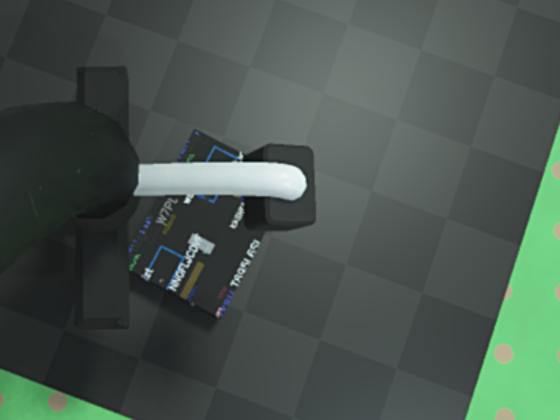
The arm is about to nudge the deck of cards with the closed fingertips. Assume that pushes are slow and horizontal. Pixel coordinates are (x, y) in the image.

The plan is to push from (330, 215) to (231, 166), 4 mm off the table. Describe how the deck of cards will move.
It slides, and turns counterclockwise by about 35° (seen from above).
